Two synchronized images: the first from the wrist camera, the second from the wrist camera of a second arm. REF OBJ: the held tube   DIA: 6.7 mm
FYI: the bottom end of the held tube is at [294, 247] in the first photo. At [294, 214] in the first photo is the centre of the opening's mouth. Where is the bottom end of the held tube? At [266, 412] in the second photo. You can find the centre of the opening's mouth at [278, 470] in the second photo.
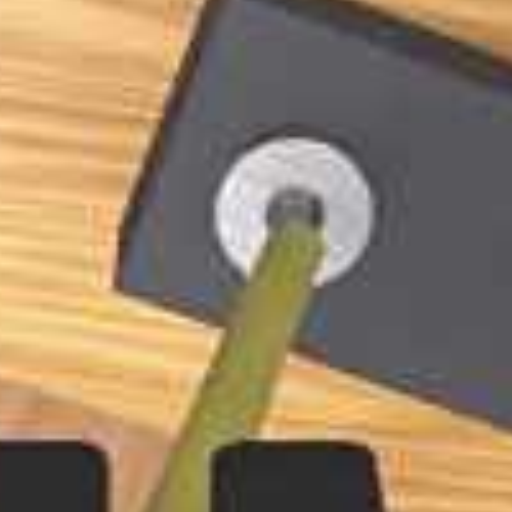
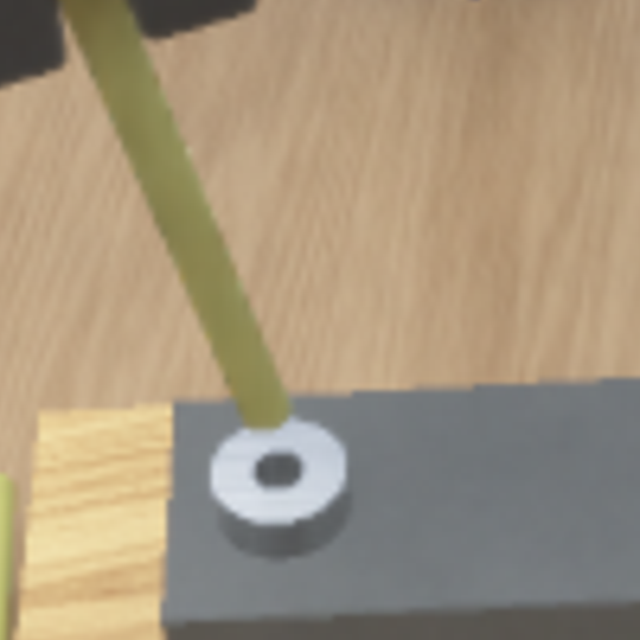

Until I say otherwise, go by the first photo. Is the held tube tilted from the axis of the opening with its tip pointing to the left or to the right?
Right
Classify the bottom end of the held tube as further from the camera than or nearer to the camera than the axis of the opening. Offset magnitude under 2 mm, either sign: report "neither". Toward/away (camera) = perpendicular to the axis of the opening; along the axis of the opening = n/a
neither
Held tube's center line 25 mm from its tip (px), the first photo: [261, 330]
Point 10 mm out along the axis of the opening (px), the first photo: [299, 240]
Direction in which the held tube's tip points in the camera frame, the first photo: [0.19, -0.43, 0.88]
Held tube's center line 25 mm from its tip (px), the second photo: [212, 284]
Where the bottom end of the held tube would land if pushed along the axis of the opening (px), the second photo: [275, 473]
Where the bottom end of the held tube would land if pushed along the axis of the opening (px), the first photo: [289, 217]
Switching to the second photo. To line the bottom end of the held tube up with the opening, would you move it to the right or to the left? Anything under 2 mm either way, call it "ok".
ok
